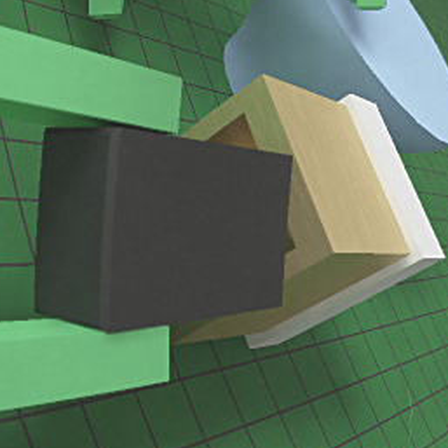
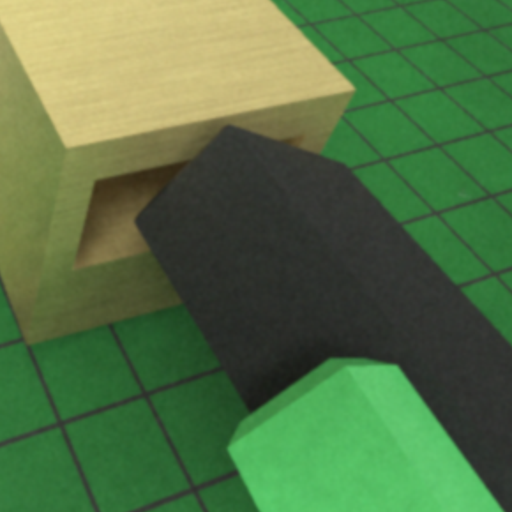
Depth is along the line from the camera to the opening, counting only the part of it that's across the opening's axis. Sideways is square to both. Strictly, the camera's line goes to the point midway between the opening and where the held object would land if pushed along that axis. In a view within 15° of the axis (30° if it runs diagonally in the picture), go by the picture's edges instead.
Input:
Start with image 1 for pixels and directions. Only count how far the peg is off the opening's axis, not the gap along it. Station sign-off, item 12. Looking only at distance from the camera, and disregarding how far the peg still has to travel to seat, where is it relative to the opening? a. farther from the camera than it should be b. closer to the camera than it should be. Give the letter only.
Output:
b
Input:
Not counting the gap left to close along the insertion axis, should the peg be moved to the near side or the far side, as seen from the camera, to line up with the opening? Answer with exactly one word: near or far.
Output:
far
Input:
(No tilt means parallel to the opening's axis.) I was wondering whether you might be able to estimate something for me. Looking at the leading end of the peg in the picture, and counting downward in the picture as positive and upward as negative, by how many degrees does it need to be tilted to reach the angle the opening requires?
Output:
+2.0°
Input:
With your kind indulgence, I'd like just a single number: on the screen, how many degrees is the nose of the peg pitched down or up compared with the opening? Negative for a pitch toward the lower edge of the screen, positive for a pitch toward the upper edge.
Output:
+2.0°
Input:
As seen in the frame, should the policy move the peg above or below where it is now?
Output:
Above
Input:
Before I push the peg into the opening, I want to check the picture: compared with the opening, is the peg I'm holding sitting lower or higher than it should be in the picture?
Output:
lower
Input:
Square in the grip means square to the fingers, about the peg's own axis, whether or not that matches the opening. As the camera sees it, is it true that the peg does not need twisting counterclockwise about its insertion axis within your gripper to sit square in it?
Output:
No
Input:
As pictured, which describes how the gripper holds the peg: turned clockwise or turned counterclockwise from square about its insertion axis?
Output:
It's held turned clockwise from square.
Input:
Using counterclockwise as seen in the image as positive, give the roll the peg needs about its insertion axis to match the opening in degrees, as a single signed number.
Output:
31.9
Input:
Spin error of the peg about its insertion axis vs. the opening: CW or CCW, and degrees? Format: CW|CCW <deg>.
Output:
CW 31.9
